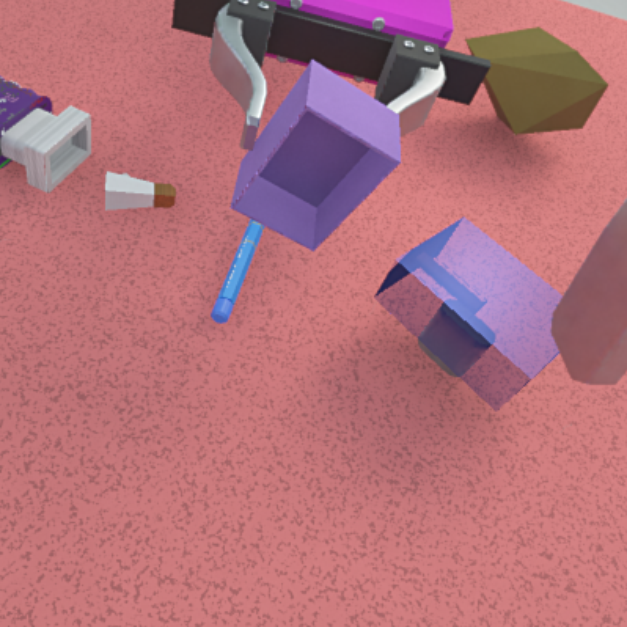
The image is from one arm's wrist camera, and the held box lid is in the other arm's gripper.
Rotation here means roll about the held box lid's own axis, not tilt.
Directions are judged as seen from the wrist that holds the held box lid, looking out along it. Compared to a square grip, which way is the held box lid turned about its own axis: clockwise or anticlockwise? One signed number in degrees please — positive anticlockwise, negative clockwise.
18

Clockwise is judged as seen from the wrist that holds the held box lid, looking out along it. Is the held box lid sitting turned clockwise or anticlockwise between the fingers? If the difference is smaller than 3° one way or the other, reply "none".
Anticlockwise
